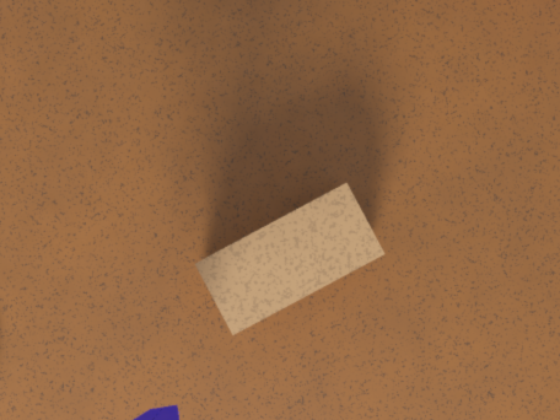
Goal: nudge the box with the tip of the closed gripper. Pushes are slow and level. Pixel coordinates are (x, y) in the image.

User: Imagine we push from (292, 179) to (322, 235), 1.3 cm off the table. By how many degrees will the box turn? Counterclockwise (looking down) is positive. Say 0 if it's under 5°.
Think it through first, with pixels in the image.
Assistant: In the image, it goes mostly down.
The center of mass is at (288, 256).
The push's line passes right of the center of mass.
Pushing down, right of the center of mass, turns it clockwise.
Answer: -27
